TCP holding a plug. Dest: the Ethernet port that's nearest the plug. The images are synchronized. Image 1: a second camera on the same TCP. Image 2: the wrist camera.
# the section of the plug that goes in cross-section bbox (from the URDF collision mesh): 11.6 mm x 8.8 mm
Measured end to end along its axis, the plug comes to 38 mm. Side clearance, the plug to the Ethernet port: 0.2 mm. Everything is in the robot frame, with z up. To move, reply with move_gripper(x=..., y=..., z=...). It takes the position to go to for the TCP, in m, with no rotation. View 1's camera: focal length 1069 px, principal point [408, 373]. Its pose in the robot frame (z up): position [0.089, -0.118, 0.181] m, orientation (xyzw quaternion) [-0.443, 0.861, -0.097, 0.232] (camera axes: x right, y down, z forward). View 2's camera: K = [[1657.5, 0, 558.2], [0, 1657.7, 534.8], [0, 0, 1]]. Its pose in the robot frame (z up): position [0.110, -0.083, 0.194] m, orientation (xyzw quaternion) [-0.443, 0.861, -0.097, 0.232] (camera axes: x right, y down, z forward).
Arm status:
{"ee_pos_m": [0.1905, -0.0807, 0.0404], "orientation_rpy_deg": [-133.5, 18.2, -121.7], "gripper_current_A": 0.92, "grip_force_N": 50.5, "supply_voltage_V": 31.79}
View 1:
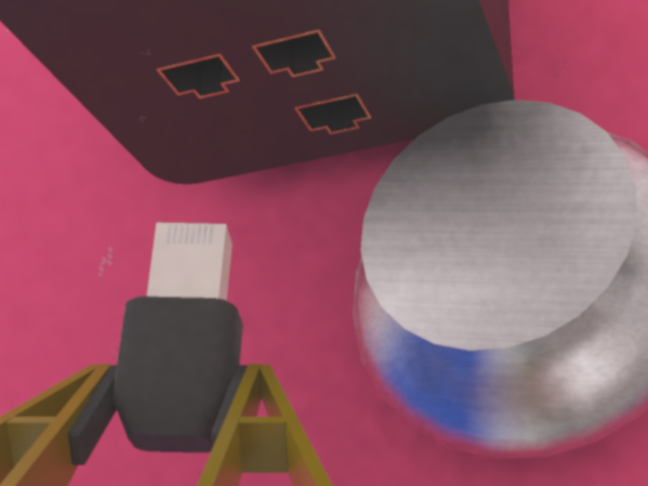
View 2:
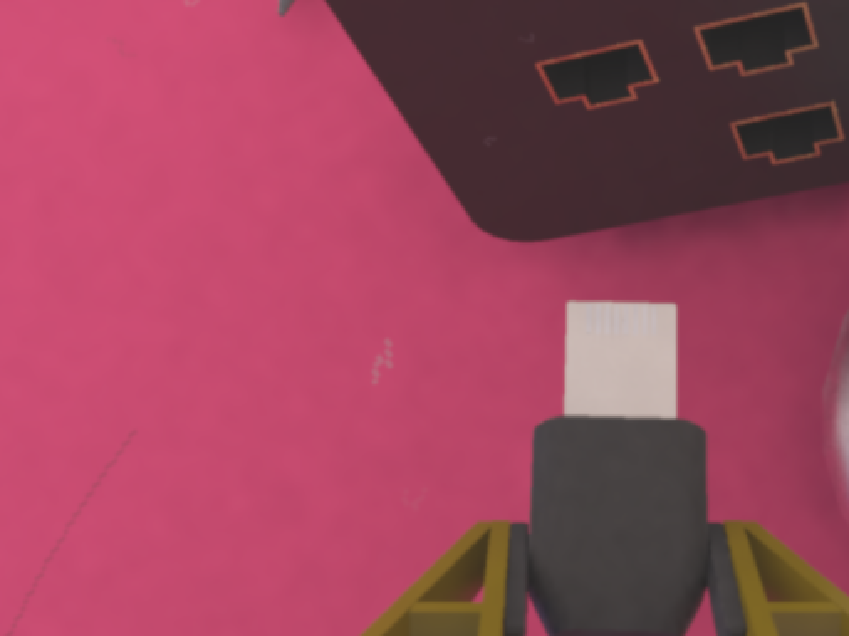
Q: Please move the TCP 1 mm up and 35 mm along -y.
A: move_gripper(x=0.1905, y=-0.1157, z=0.0414)
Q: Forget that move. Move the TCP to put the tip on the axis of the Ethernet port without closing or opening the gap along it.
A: move_gripper(x=0.1915, y=-0.0790, z=0.0402)
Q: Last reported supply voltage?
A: 31.79 V
